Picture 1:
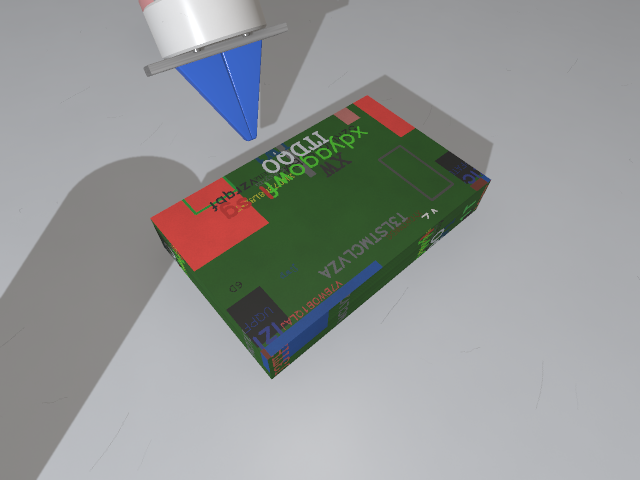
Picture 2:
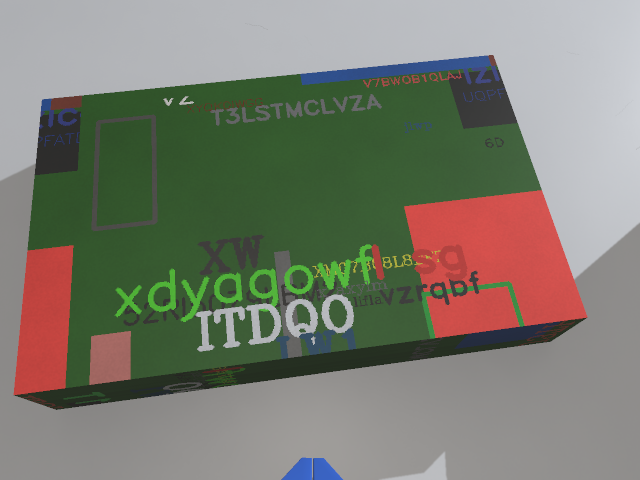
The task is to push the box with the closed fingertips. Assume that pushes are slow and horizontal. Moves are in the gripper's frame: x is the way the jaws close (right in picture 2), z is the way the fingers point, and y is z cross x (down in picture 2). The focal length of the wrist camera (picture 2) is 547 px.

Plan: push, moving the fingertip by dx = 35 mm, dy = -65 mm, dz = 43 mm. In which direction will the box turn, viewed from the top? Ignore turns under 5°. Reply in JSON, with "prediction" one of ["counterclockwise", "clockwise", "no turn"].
{"prediction": "counterclockwise"}

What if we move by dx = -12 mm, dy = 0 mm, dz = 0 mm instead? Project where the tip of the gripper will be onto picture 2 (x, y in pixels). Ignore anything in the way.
(272, 468)

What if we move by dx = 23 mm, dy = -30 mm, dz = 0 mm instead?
(388, 376)
